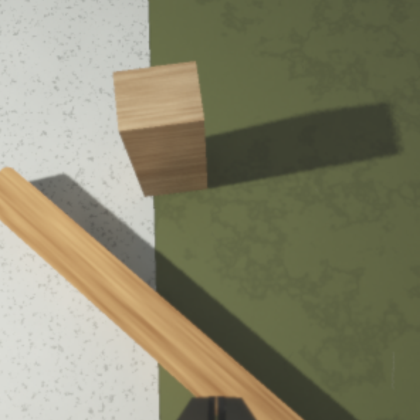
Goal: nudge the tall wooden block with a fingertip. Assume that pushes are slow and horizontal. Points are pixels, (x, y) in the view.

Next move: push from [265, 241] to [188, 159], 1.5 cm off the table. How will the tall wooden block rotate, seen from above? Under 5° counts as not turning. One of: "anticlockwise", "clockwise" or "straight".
anticlockwise
